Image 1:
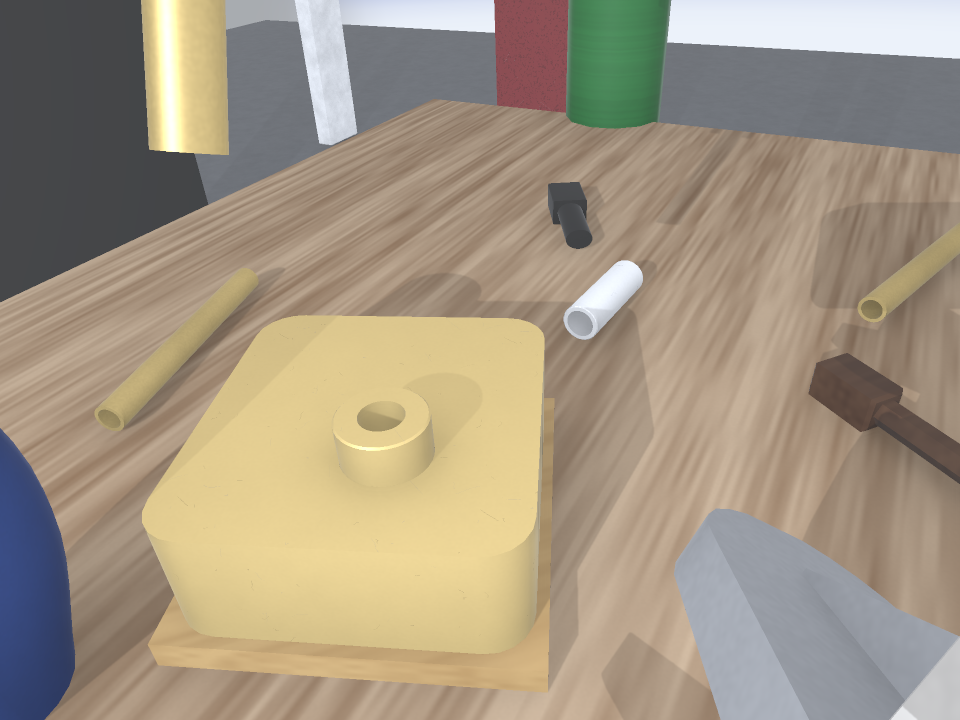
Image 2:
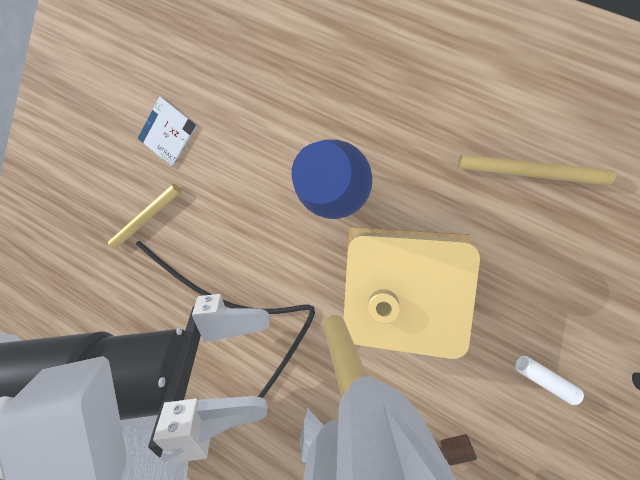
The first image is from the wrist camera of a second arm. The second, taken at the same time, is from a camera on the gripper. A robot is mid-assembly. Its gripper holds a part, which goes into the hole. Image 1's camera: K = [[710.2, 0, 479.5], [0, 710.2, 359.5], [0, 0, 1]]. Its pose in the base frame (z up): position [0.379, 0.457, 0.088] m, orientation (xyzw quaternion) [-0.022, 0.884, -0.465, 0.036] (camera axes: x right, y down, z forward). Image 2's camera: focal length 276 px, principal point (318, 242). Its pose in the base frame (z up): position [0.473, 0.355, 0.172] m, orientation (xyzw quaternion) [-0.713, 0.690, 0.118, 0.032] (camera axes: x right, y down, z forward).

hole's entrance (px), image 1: (381, 415)
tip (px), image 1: (189, 152)
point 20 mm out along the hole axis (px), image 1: (367, 330)
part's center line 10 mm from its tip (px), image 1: (186, 67)
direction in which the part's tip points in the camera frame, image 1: [-0.07, 0.96, 0.27]
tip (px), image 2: (334, 324)
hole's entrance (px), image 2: (383, 309)
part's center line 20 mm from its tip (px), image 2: (343, 353)
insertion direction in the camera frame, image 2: [0.21, -0.12, 0.97]
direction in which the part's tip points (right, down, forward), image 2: [-0.12, -0.21, 0.97]
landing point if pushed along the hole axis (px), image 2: (349, 286)
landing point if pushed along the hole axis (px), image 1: (284, 495)
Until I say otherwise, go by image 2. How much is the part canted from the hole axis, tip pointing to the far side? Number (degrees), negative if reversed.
-3
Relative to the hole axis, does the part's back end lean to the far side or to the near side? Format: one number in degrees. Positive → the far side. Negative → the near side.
3
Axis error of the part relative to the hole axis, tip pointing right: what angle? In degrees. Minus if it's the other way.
-19
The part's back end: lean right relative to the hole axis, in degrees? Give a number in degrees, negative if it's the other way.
19
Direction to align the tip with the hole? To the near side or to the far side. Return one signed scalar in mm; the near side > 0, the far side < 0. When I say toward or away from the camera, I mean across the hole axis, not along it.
-10.7
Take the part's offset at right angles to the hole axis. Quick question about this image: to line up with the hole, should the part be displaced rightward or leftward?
It should be displaced rightward.
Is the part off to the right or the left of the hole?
It's off to the left.
